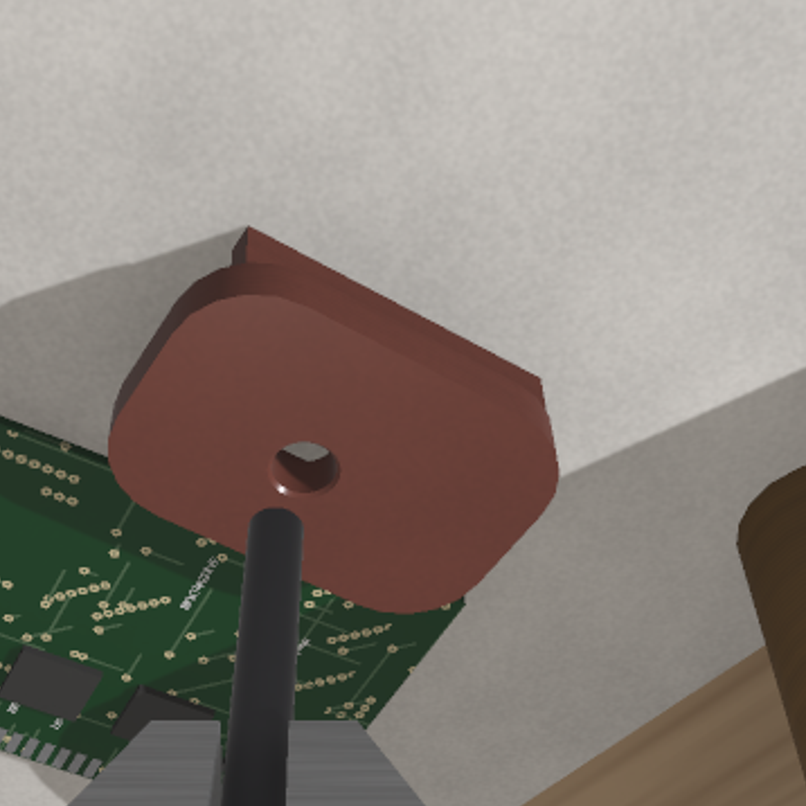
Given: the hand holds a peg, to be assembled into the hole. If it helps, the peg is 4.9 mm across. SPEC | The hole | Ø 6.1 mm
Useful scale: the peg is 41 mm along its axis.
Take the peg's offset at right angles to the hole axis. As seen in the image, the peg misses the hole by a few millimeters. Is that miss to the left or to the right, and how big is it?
To the left, 2 mm
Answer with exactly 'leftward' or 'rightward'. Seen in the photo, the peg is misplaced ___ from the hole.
leftward
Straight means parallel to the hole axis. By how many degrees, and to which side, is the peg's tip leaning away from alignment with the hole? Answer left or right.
2 degrees, right
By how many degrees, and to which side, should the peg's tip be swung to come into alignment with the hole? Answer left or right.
2 degrees, left
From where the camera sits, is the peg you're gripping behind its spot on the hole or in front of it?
In front
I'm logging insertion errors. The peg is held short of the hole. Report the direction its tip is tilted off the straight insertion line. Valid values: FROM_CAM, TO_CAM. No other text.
FROM_CAM
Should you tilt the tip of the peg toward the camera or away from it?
toward
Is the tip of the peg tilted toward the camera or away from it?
away
